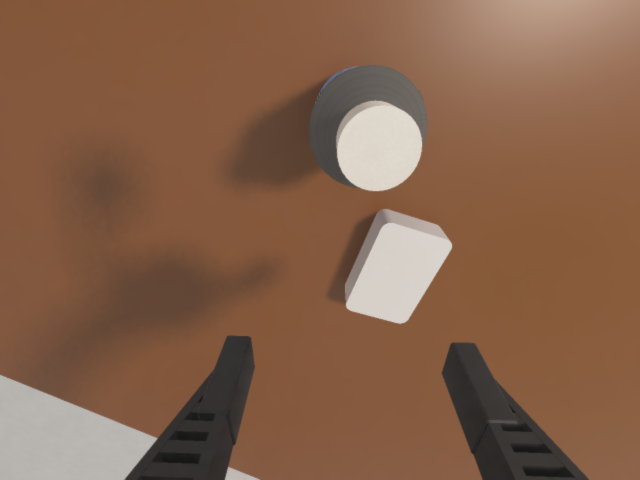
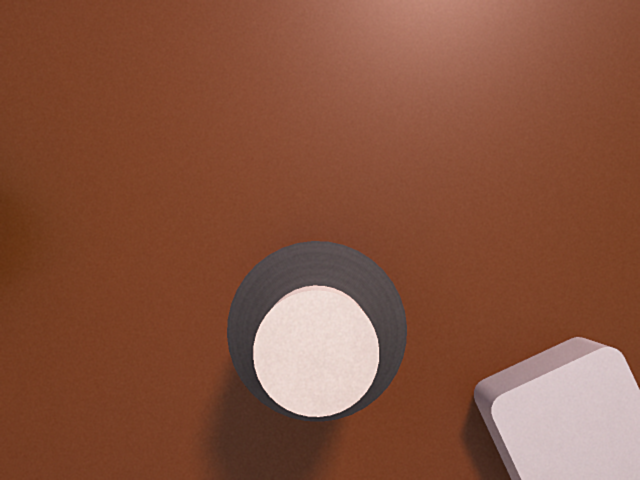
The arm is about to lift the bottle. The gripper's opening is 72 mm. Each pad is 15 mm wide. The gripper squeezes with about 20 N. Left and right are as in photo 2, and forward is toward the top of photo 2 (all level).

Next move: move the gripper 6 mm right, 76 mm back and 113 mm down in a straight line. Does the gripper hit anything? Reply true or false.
false
